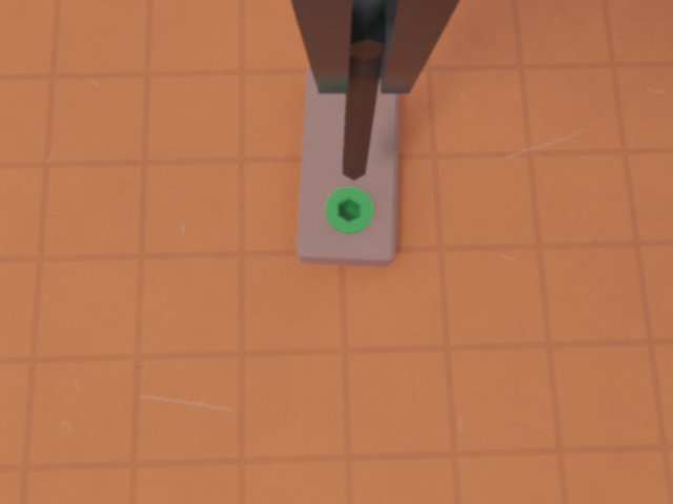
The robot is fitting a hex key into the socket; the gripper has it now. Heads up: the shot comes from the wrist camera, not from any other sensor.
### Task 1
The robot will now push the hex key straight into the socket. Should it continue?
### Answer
Not yet. Twist the hex key 3° clockwise, as seen from its back end. Then guide it straight in.

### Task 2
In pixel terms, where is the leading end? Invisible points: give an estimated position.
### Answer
(353, 168)

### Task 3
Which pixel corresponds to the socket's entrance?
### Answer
(349, 209)

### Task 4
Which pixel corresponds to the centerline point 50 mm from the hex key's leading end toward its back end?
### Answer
(360, 96)

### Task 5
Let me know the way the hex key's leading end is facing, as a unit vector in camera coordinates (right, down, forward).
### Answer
[-0.01, 0.23, 0.97]

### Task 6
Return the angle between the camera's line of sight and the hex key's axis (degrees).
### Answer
20°

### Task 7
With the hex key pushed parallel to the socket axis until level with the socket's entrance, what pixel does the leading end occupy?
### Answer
(349, 209)

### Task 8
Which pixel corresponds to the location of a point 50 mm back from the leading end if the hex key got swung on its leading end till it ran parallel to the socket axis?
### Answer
(362, 92)
